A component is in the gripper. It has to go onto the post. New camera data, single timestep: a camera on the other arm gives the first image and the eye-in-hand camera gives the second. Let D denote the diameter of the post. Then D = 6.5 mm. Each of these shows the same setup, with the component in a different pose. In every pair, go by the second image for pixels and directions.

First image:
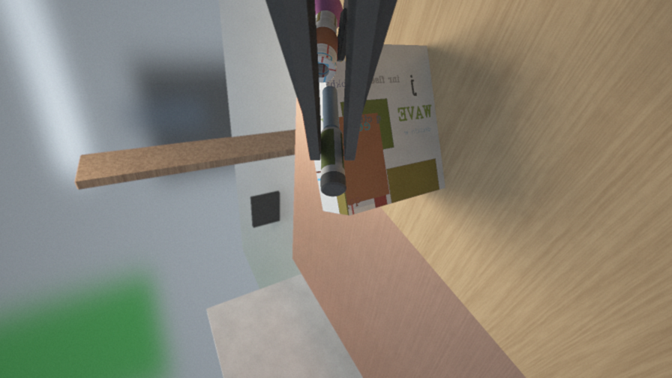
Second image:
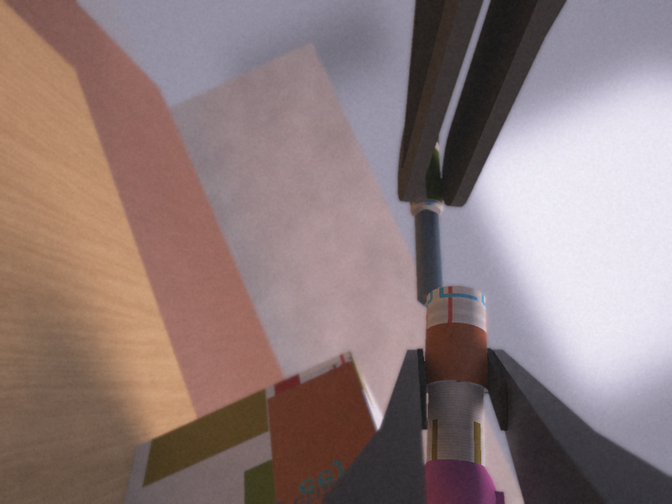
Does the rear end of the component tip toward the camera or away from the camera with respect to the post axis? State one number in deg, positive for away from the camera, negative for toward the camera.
-3
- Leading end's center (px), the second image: [456, 298]

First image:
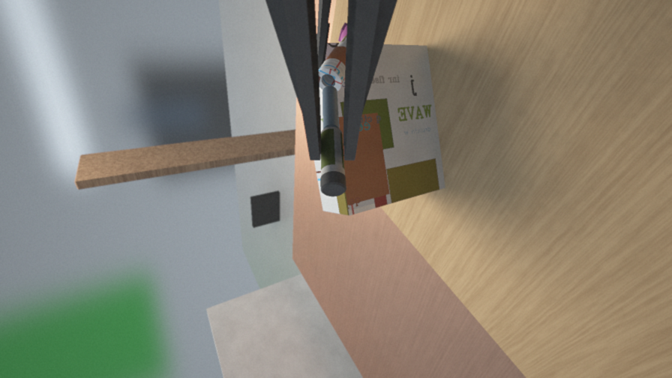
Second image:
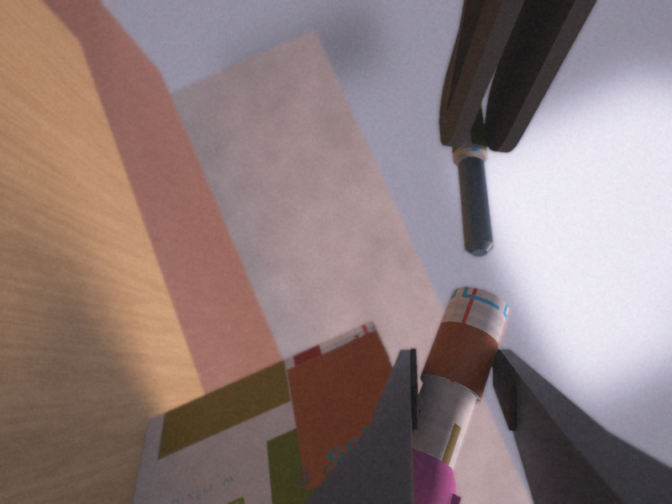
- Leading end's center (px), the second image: [480, 301]

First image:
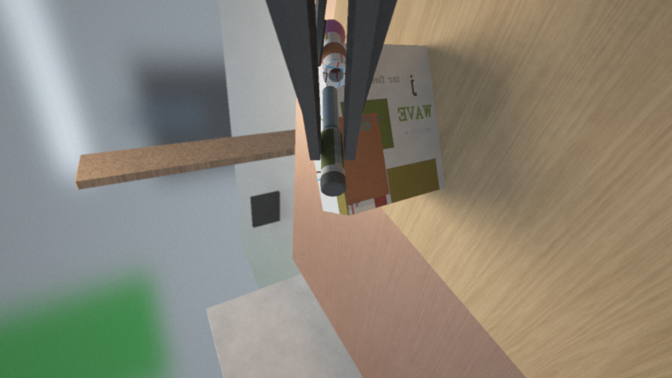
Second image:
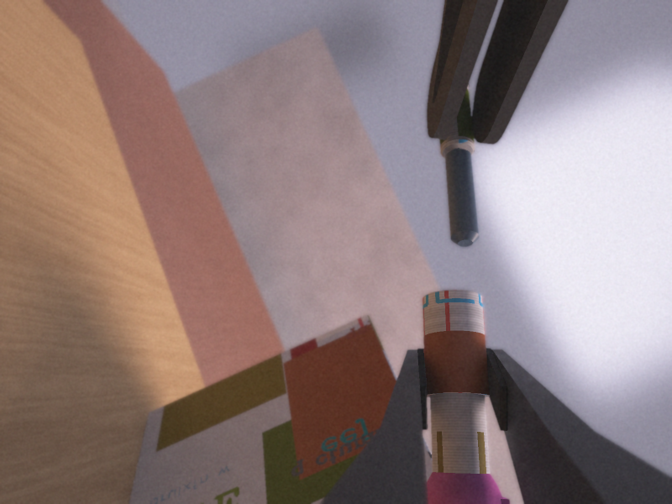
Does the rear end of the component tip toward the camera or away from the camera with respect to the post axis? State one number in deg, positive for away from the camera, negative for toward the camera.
8
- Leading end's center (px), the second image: [452, 297]

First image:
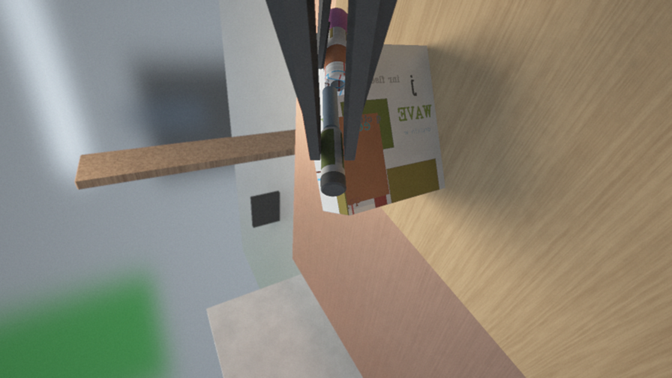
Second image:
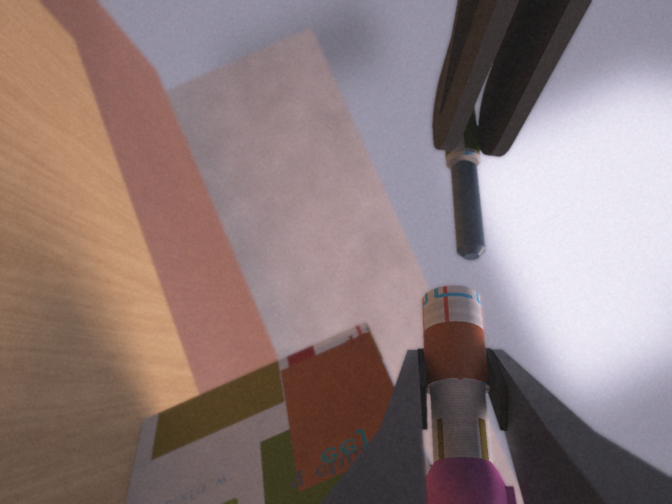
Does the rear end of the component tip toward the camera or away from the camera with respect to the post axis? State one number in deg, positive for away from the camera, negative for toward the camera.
-5
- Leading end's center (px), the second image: [450, 298]

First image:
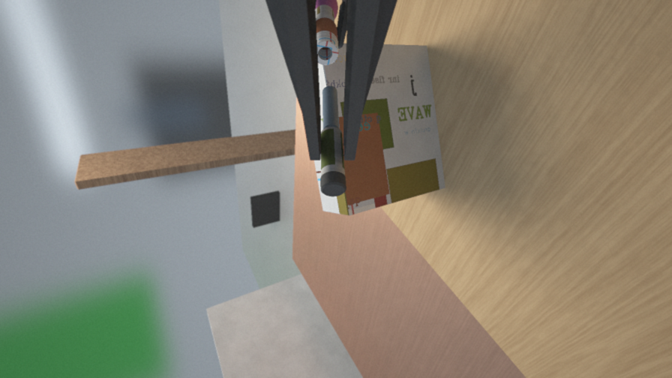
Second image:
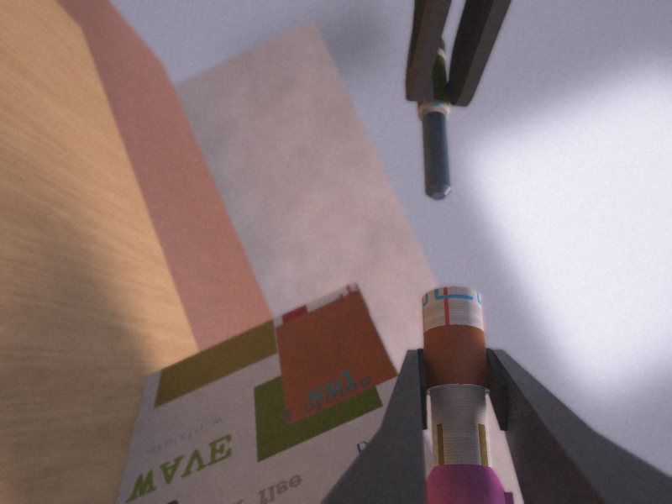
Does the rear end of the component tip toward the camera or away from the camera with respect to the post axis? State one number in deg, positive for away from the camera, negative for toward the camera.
0
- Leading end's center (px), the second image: [451, 297]
